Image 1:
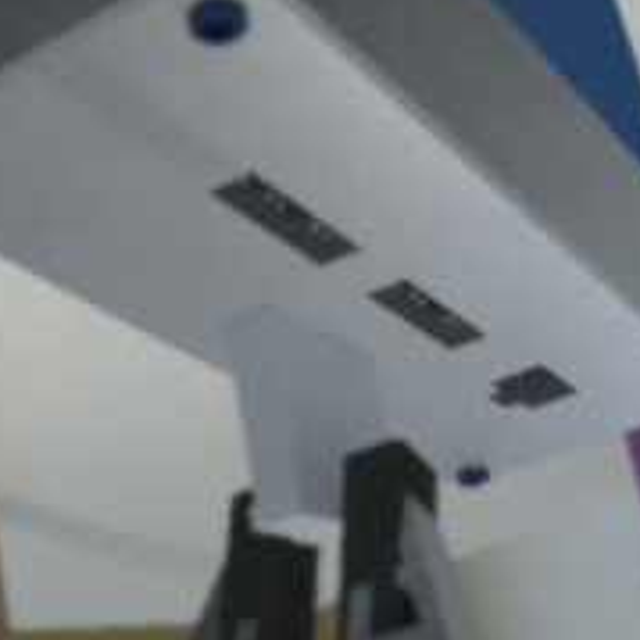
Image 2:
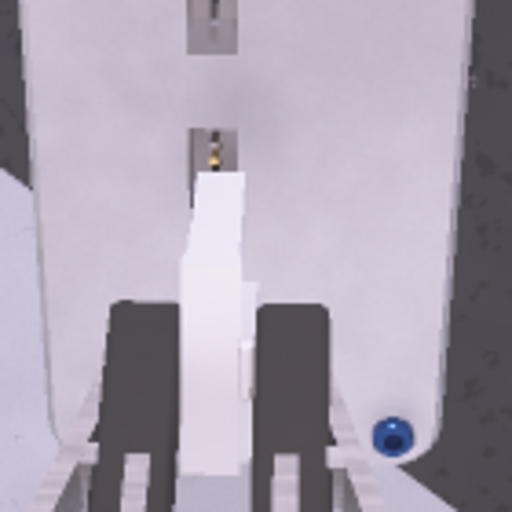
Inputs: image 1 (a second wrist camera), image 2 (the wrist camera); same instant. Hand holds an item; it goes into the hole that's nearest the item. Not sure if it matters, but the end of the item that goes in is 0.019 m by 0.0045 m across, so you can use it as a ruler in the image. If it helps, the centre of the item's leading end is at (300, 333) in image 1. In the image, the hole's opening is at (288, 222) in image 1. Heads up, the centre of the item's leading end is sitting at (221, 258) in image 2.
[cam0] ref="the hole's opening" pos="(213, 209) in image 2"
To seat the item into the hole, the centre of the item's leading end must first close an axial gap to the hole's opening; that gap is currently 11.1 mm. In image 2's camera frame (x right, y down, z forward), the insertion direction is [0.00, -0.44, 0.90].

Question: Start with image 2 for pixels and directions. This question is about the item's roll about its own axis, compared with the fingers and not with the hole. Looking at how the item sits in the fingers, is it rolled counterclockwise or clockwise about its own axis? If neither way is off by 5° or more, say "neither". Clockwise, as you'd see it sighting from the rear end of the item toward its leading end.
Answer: neither

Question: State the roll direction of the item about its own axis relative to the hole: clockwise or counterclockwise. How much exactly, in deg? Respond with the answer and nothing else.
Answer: 0°

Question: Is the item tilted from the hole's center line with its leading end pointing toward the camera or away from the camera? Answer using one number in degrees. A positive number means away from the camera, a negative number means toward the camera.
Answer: +7

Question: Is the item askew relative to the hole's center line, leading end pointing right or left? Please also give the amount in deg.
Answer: right, 1°

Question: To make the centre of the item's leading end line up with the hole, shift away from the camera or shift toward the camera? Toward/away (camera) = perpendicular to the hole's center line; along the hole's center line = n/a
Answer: away

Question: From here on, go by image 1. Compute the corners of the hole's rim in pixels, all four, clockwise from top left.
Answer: (207, 192), (251, 171), (362, 249), (321, 266)

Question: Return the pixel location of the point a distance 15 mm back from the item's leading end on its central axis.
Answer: (329, 483)

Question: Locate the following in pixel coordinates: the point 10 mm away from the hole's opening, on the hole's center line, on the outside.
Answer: (299, 312)

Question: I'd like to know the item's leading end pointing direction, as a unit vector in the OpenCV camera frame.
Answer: [-0.20, -0.87, 0.44]

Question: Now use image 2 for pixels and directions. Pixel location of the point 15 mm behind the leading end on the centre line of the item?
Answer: (213, 342)

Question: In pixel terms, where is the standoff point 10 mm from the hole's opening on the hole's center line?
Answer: (208, 266)

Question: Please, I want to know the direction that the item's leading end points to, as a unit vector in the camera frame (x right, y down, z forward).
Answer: [0.00, -0.33, 0.94]

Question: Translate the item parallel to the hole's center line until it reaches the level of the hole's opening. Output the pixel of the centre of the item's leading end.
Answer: (225, 195)

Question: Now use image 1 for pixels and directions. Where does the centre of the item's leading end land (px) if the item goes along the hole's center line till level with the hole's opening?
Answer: (288, 233)

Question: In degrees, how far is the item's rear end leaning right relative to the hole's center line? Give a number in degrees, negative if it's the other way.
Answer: +3

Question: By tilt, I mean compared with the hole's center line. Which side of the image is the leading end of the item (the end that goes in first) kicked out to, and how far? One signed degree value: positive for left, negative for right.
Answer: 3°
